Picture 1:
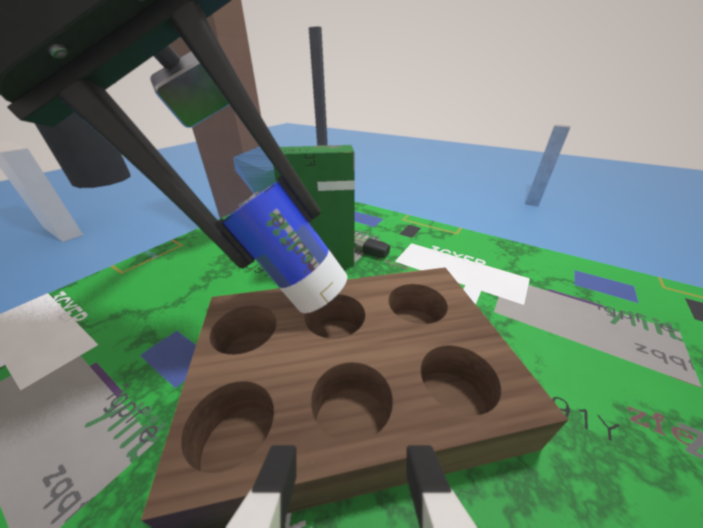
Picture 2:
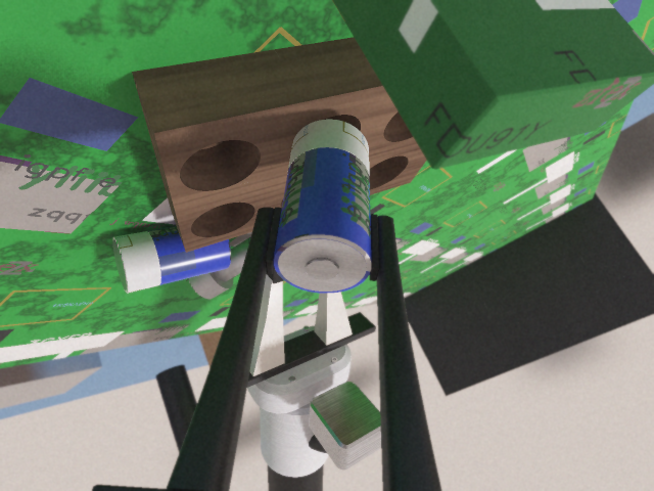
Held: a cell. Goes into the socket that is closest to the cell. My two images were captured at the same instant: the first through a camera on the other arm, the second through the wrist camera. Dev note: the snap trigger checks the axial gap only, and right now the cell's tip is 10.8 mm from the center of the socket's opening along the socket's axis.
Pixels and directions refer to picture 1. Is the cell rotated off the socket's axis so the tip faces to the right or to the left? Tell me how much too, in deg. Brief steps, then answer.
Tip at [322, 291]
50 mm back along its center line: [265, 219]
If it were straight, that would be at [315, 209]
The difference has a component of 54.4 px to the left
At about 2.12 px/mm, that's 54.4 / 2.12 = 25.7 mm
Its tail end leans asin(25.7 / 50) = 31° that way, so its tip points to the right
=> 31° right
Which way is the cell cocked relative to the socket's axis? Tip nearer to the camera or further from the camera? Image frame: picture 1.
nearer
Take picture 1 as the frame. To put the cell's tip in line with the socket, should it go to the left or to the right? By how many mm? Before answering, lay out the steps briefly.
Tip at [322, 291], socket at [334, 314]
Gap along the axis ≈ 10.8 mm
Pushed straight in, it lands at [324, 305]
Its miss has a component of 10.2 px to the left
Scale that way ≈ 1.75 px/mm
Offset = 10.2 / 1.75 = 5.8 mm
=> 5.8 mm right
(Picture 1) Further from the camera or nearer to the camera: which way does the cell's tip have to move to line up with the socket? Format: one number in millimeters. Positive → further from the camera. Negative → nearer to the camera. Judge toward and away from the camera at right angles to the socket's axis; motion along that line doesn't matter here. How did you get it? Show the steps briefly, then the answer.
Picture 1: tip at [322, 291], socket at [334, 314]
Picture 2: tip at [330, 152], socket at [326, 141]
Let g be the gap along the axis, d the offset away from picture 1's camera, and s the offset to the right in picture 1
s ≈ -5.8 mm
In picture 1 it looks 12.9 mm out along the axis: 0.7 g + 0.71 d + 0.02 s = 12.9
In picture 2 it looks 4.6 mm out along the axis: 0.87 g - 0.42 d + 0.26 s = 4.6
Solving: g = 10.8 mm, d = 7.7 mm
=> -7.7
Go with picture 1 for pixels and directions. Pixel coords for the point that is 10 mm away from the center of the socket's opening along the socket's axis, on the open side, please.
[334, 301]
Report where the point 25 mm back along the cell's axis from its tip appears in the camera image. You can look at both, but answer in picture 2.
[327, 192]
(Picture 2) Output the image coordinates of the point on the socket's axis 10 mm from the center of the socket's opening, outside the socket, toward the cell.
[336, 158]
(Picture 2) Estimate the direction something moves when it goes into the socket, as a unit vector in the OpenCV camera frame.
[-0.41, -0.87, 0.29]
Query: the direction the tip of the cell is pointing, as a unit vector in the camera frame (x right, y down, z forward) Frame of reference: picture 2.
[0.05, -0.78, 0.63]
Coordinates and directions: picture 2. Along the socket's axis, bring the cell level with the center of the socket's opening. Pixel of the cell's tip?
[320, 132]
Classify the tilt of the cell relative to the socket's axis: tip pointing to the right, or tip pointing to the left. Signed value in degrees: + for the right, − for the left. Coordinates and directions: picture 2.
19
